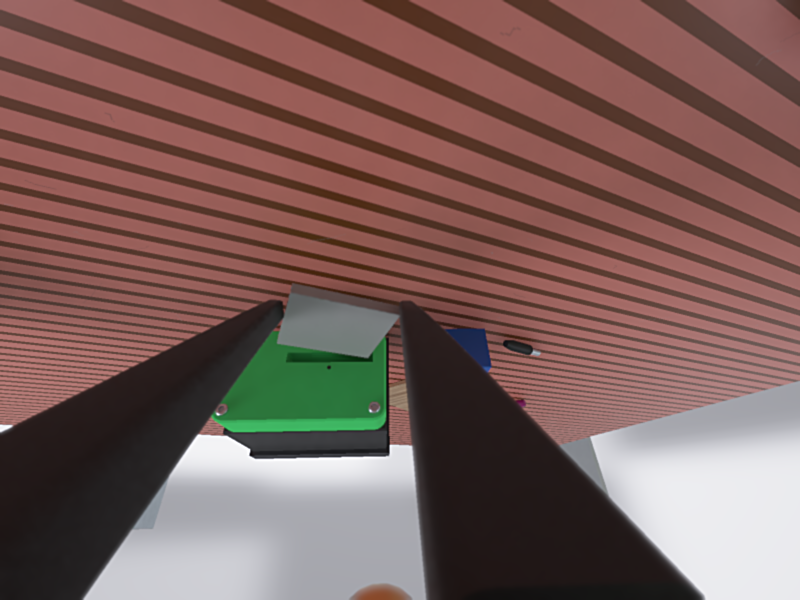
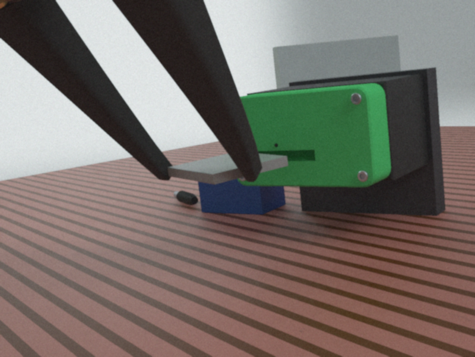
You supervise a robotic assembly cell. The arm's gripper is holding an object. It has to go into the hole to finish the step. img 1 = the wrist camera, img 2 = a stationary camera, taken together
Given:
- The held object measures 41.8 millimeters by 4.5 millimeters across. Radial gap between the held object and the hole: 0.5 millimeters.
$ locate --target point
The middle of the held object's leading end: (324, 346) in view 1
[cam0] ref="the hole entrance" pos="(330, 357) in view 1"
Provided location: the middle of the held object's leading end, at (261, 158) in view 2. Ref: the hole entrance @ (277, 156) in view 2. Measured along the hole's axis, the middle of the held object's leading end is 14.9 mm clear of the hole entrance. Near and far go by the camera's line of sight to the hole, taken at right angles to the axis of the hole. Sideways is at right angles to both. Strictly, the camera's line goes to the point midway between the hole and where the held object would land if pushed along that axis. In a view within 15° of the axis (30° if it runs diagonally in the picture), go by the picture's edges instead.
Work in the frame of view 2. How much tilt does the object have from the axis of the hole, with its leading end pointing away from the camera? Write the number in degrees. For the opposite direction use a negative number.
-20

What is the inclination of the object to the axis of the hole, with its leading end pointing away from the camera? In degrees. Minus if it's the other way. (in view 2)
-20
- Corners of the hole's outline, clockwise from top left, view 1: (287, 352), (372, 351), (372, 361), (285, 362)
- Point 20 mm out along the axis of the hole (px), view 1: (324, 338)
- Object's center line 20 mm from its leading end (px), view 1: (335, 325)
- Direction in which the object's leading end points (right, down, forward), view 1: [-0.39, 0.54, 0.75]
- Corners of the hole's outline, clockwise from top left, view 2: (242, 151), (314, 149), (315, 160), (243, 162)
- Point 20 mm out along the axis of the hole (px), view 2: (255, 163)
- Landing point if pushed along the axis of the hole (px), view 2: (277, 153)
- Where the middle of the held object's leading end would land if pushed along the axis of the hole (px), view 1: (329, 359)
